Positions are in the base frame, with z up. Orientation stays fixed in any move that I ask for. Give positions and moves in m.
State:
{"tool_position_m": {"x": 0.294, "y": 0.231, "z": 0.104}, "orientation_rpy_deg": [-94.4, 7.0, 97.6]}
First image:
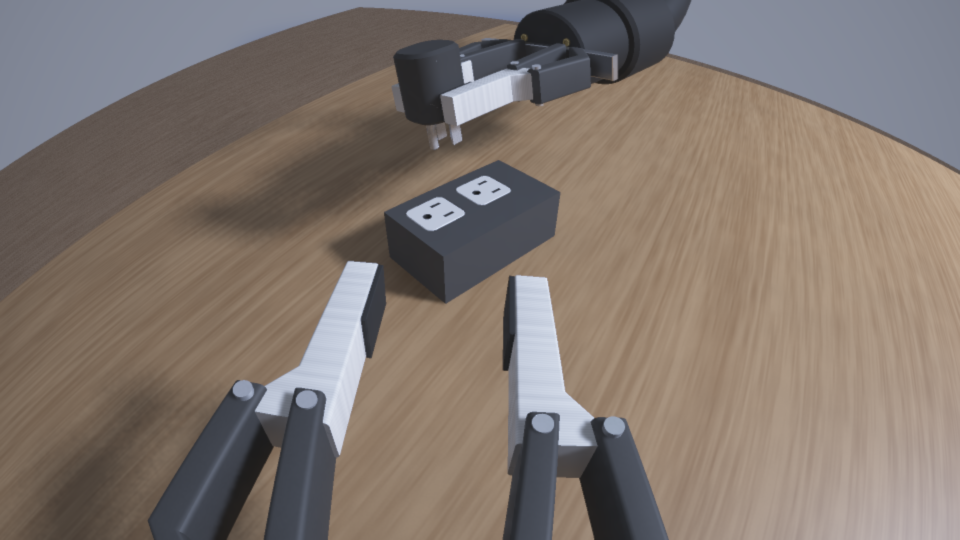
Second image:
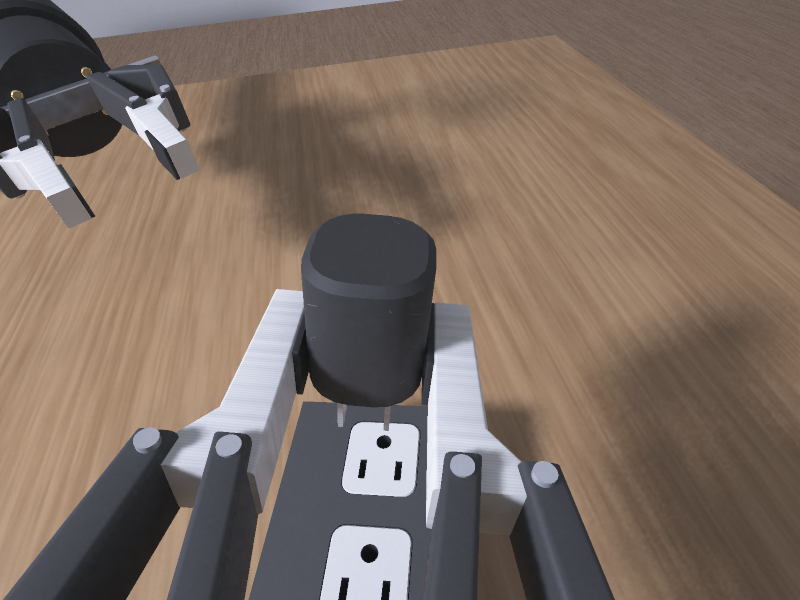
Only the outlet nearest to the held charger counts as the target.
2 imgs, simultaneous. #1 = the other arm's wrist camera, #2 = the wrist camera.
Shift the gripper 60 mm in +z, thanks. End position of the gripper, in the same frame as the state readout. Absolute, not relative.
{"x": 0.294, "y": 0.231, "z": 0.164}

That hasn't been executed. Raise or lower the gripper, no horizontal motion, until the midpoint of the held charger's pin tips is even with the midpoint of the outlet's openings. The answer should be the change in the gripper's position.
{"x": 0.000, "y": 0.000, "z": -0.043}

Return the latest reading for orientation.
[-94.4, 7.0, 97.6]
